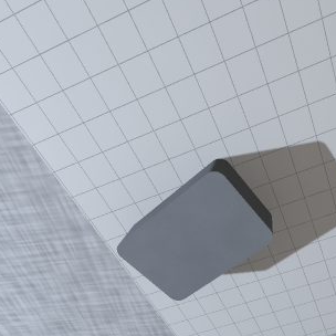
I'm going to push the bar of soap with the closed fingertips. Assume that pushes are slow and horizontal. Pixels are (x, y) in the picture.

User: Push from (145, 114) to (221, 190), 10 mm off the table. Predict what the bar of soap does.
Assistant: It slides, and turns clockwise by about 20° (seen from above).
